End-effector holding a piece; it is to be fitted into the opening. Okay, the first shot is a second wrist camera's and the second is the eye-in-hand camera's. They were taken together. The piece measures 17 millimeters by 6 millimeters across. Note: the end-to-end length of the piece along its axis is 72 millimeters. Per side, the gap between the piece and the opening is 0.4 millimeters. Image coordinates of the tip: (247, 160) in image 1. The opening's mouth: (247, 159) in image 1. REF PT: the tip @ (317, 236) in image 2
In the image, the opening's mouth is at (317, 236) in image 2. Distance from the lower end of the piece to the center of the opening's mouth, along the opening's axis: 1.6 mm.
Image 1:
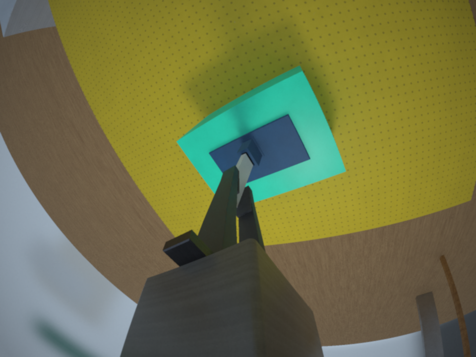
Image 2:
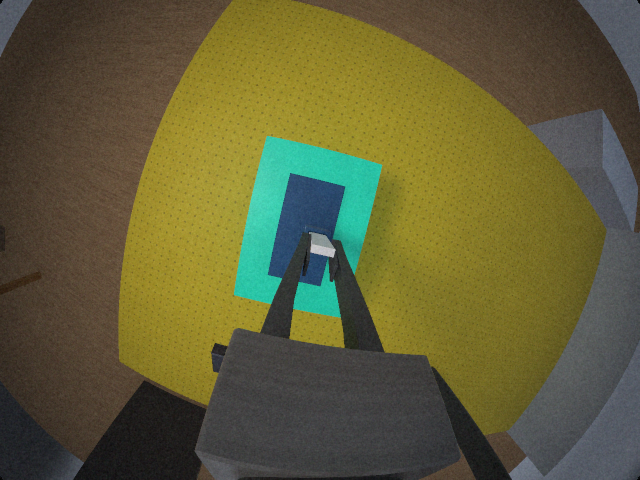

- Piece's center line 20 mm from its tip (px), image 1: (243, 169)
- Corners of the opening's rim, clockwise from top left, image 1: (241, 154), (246, 152), (254, 164), (249, 166)
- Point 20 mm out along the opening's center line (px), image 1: (243, 168)
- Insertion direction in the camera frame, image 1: [0.25, -0.55, 0.80]
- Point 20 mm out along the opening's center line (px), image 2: (318, 239)
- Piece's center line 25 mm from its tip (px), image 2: (318, 240)
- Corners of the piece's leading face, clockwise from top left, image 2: (309, 231), (326, 235), (324, 241), (308, 237)
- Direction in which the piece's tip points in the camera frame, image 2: [-0.07, -0.15, 0.99]
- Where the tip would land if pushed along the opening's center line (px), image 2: (317, 236)
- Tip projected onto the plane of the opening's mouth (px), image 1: (247, 159)
